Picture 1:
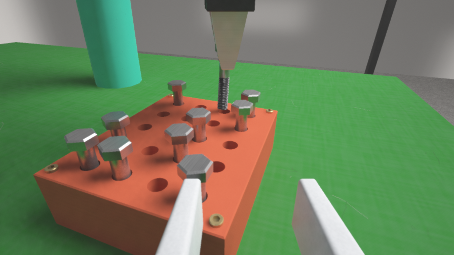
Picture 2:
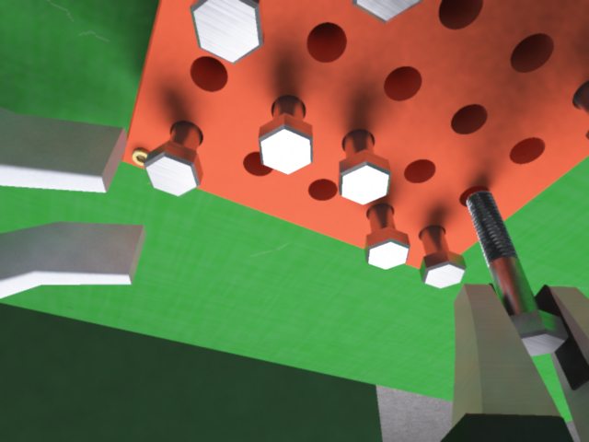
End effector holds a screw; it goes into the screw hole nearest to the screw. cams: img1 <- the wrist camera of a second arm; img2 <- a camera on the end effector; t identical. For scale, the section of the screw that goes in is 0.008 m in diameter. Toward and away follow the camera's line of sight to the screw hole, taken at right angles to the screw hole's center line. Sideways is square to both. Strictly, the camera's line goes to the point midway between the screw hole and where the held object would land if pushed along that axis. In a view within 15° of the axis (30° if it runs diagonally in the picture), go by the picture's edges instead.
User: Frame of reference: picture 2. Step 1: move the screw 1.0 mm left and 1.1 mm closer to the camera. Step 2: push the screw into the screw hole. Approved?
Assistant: Not yet. That move goes the wrong way. Swing the screw's rear end 2° right, pivoting on its tip. Move the screw 1.0 mm left and 1.1 mm farther from the camera. Then push it straight in.
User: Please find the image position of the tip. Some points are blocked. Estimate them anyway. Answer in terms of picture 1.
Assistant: [222, 108]
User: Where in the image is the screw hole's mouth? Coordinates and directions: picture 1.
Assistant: [224, 111]
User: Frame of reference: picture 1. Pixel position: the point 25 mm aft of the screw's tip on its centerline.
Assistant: [224, 76]
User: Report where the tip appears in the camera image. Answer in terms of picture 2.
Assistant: [479, 198]
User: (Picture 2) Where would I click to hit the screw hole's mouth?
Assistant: [474, 196]
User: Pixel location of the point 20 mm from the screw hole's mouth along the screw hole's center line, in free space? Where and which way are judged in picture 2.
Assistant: [495, 245]
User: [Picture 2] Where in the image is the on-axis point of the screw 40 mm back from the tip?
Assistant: [523, 316]
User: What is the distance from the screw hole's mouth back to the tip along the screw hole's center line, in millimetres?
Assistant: 2.5 mm
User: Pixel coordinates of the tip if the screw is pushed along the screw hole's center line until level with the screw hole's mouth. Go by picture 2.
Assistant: [477, 193]
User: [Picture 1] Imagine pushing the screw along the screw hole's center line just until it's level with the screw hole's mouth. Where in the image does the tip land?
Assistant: [222, 111]
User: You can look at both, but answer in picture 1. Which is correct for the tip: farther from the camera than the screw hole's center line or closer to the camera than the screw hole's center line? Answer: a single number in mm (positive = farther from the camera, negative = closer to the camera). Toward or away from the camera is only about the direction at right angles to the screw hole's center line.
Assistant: 0.1
